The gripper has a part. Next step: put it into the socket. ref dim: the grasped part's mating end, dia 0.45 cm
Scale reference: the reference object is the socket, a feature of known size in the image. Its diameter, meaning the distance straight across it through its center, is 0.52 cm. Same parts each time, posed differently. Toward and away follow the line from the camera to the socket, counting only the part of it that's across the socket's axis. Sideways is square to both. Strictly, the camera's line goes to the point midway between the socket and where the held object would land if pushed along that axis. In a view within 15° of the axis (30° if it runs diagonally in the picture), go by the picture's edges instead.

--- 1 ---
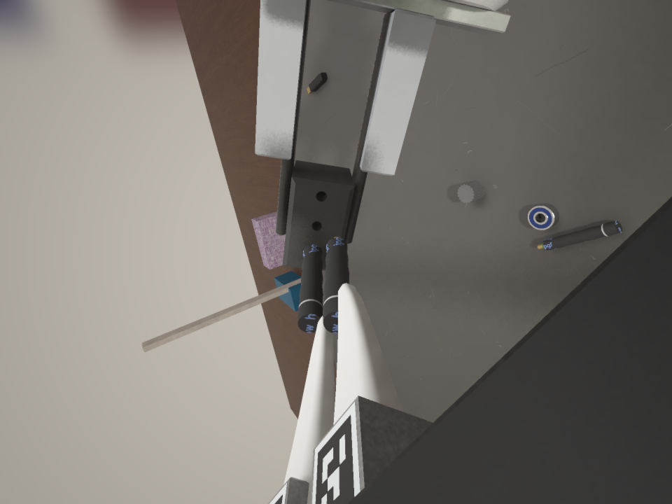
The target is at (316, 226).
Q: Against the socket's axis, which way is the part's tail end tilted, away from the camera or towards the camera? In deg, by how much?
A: towards, 1.1°
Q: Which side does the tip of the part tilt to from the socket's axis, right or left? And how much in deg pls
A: right, 2.5°
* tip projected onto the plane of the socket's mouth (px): (336, 235)
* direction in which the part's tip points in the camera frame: [0.00, -0.47, 0.88]
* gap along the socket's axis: 0.5 cm

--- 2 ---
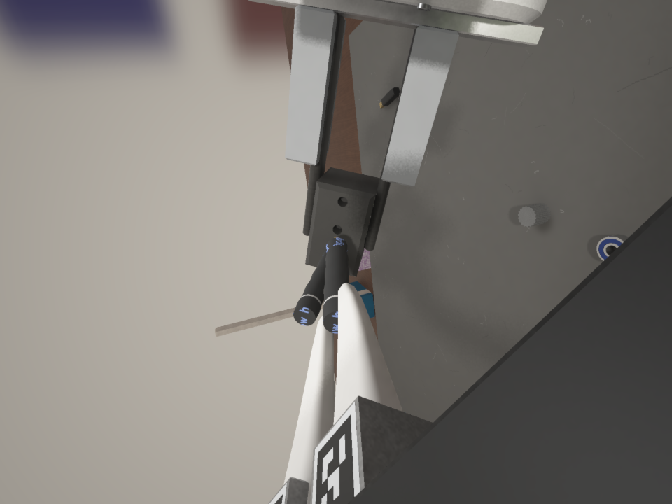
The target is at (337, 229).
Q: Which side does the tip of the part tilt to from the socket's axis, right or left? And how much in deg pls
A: left, 11.1°
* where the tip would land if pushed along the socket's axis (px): (340, 231)
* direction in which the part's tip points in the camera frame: [0.00, -0.47, 0.88]
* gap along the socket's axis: 1.1 cm

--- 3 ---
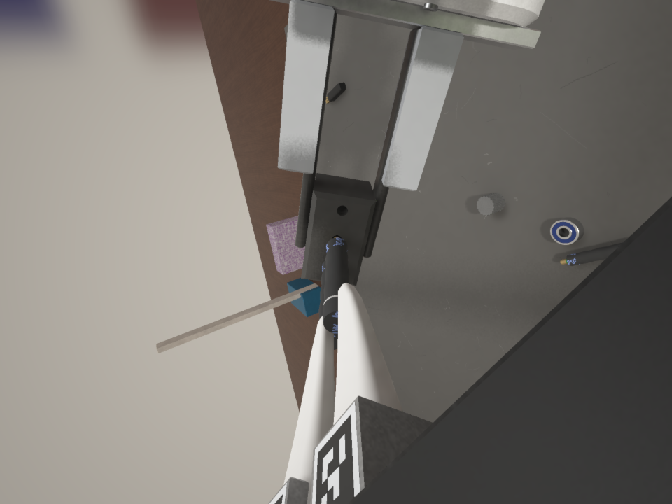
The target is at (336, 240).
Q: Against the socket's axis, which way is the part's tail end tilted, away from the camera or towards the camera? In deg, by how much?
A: 0.0°
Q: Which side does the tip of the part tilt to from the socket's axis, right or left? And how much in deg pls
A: 0.0°
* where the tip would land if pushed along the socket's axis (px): (336, 240)
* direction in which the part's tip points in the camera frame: [0.00, -0.47, 0.88]
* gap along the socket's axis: 0.0 cm

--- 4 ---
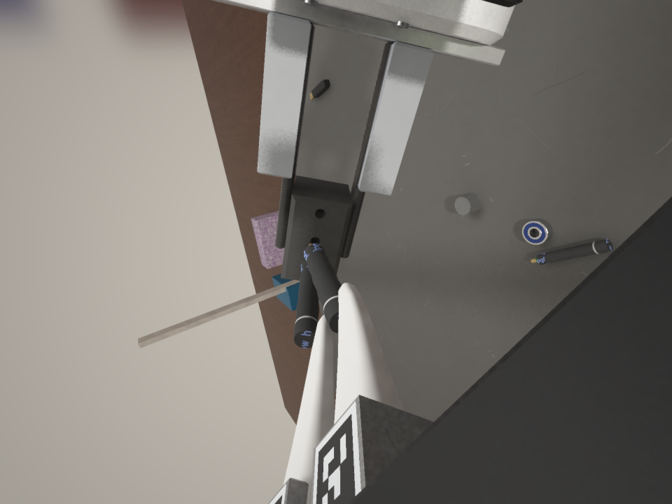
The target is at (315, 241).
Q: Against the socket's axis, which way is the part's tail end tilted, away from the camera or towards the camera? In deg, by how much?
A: towards, 5.0°
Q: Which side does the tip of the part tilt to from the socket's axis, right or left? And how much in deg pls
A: left, 11.2°
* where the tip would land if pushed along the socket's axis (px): (311, 240)
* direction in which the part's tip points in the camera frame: [-0.24, -0.41, 0.88]
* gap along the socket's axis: 0.7 cm

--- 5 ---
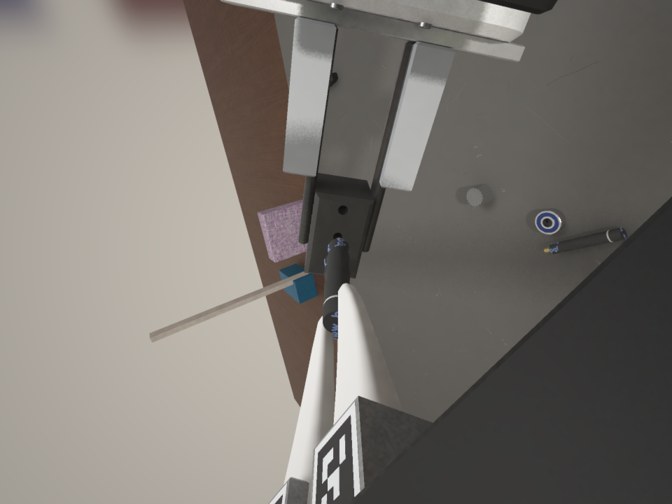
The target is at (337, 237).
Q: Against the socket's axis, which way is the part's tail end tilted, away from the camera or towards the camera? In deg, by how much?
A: towards, 3.2°
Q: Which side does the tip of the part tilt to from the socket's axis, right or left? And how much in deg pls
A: right, 2.5°
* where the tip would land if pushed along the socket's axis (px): (337, 230)
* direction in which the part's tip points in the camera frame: [0.02, -0.46, 0.89]
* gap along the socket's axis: 1.2 cm

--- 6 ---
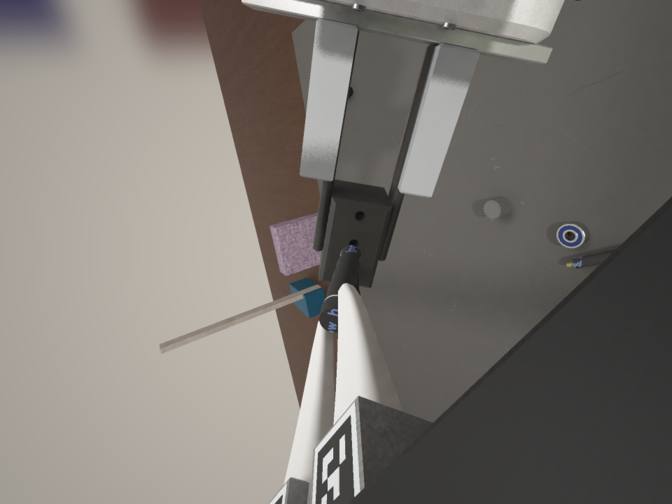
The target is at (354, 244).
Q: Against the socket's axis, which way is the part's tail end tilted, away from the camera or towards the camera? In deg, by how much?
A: towards, 5.6°
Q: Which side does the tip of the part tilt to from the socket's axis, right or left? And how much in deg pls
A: right, 7.6°
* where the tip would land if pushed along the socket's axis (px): (352, 243)
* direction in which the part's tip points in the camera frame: [0.15, -0.39, 0.91]
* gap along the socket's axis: 0.6 cm

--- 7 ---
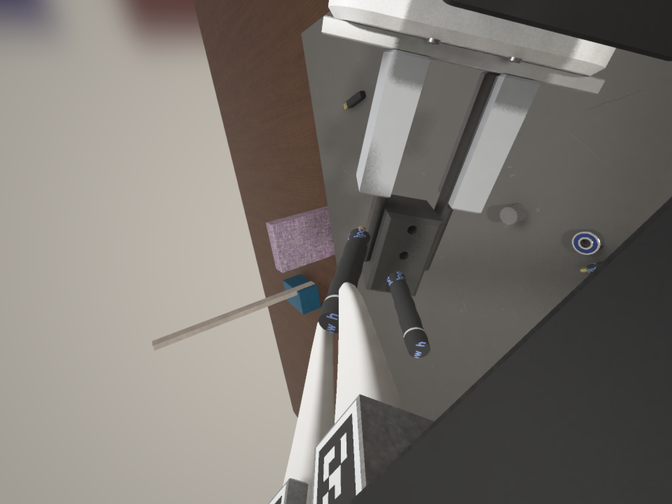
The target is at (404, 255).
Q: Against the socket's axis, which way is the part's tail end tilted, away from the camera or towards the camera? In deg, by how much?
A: away, 1.0°
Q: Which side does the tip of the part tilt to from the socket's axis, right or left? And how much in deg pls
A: right, 15.3°
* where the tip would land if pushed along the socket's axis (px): (360, 219)
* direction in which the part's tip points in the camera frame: [0.23, -0.56, 0.80]
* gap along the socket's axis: 1.2 cm

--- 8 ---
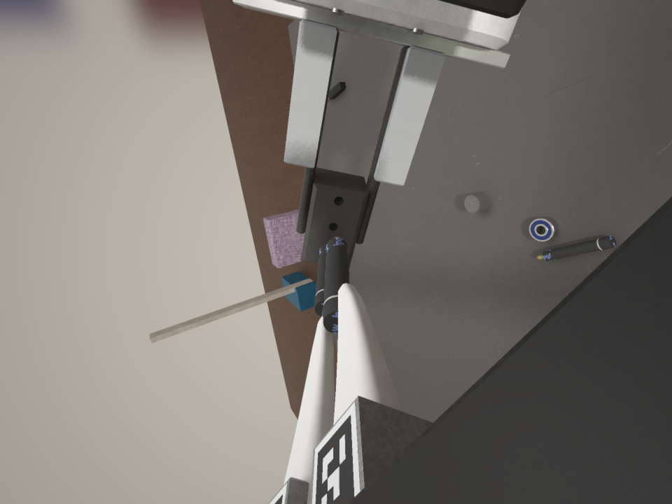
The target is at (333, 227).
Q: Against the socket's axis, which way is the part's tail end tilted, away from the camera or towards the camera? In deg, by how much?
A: towards, 0.6°
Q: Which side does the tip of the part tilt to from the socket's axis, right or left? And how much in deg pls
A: left, 0.1°
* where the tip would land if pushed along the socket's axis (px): (336, 221)
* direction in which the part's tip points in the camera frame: [0.00, -0.47, 0.88]
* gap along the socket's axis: 2.4 cm
